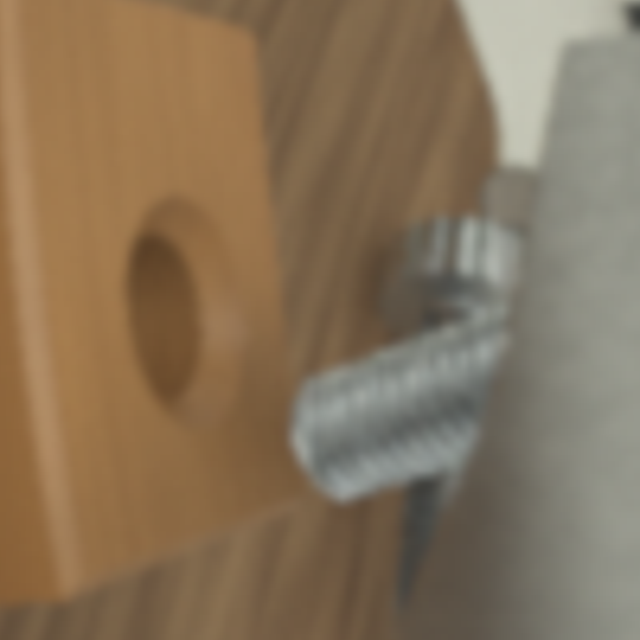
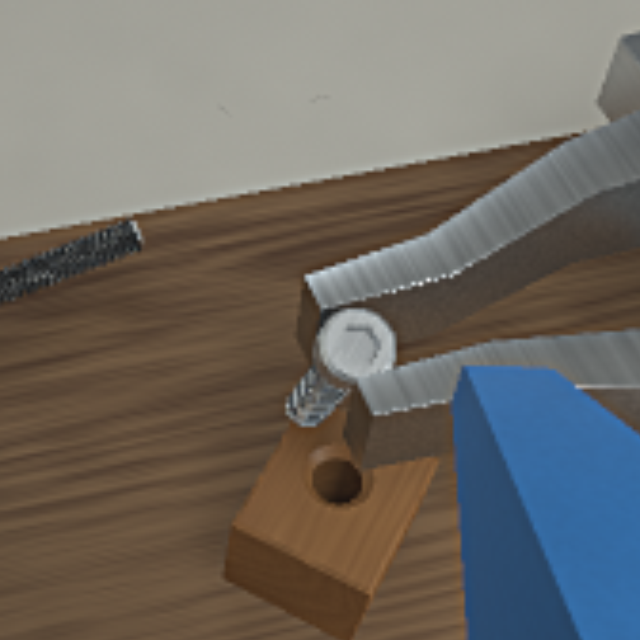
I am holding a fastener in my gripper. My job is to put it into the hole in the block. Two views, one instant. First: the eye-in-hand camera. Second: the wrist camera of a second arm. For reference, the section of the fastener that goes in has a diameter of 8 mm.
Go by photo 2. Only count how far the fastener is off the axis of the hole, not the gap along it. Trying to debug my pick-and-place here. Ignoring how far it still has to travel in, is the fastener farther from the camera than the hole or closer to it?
Farther
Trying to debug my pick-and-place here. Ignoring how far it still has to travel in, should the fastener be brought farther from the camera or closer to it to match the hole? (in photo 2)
Closer
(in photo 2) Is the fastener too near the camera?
No
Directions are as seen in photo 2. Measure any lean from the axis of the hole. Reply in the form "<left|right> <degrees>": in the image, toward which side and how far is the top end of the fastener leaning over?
right 8
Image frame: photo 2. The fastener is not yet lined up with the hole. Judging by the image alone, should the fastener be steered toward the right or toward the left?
Toward the right
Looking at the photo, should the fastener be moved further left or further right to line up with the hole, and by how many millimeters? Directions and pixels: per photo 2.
Further right, 8.8 mm
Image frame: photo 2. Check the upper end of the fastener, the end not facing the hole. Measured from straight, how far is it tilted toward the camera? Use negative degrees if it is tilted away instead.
14°
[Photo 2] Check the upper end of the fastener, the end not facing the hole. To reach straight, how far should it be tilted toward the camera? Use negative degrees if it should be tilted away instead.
-14°
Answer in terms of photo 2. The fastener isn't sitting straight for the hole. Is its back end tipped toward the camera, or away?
Toward
